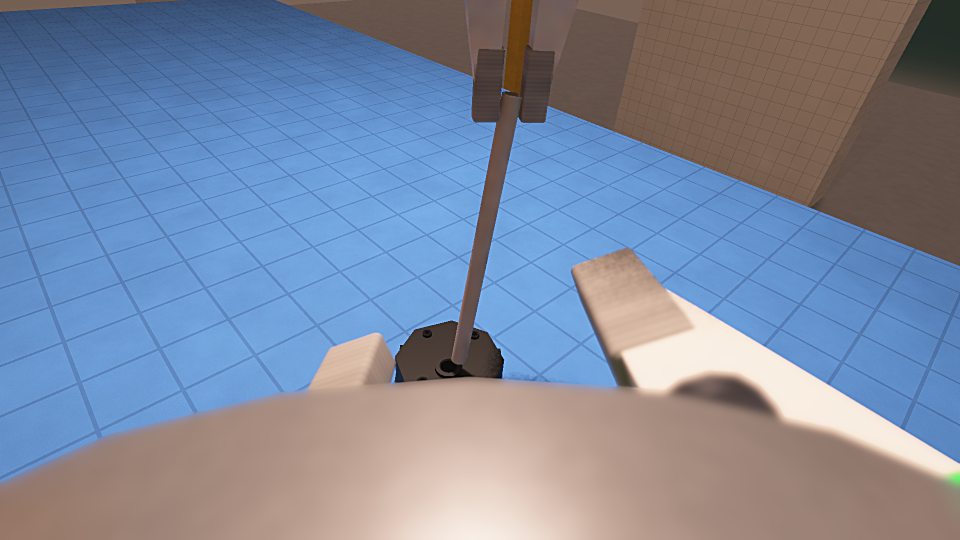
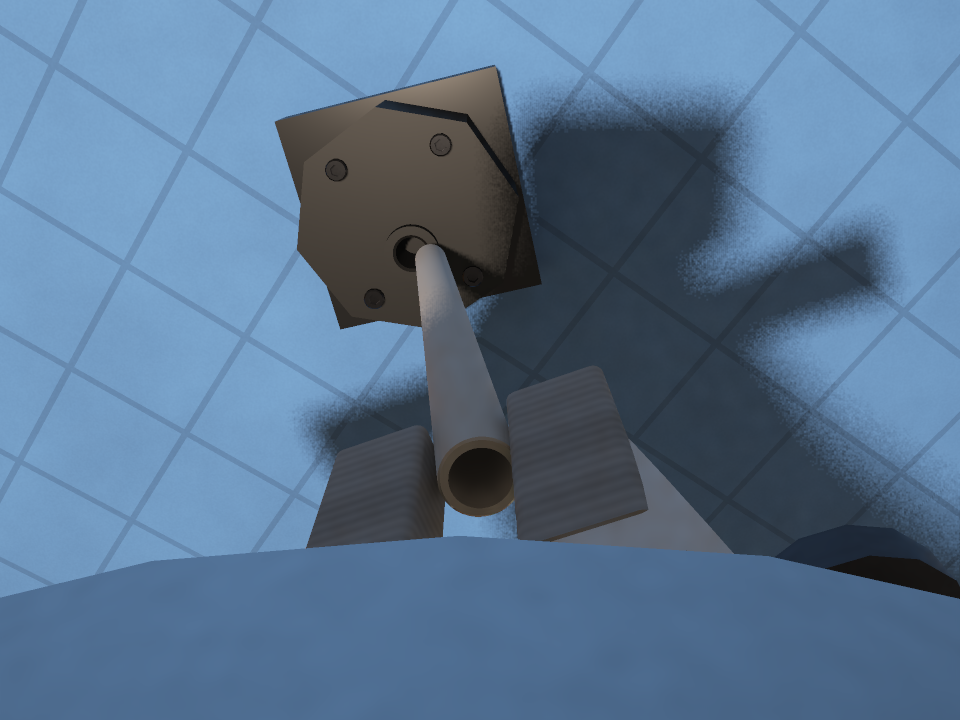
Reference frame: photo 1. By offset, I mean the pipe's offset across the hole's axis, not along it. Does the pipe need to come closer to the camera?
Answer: No.
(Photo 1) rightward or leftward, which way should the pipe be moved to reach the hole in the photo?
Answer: leftward
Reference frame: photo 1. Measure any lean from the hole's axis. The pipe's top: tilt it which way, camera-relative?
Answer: Toward the camera.
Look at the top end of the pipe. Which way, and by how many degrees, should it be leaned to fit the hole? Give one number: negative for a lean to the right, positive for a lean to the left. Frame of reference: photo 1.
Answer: +6°
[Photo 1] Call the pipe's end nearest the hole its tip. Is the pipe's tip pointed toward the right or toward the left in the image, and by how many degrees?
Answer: Toward the left, 6°
